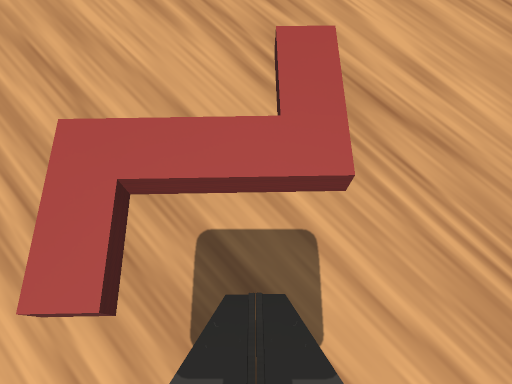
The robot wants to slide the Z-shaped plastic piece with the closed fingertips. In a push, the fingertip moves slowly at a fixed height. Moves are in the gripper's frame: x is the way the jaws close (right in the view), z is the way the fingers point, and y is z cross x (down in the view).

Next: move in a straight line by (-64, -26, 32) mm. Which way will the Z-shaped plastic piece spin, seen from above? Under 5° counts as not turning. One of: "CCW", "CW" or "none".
CW

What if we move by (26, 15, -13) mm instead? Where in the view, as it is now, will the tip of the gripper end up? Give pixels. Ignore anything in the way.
(348, 379)

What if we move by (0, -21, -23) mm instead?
(255, 314)

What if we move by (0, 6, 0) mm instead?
(255, 319)

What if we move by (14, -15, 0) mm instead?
(306, 264)
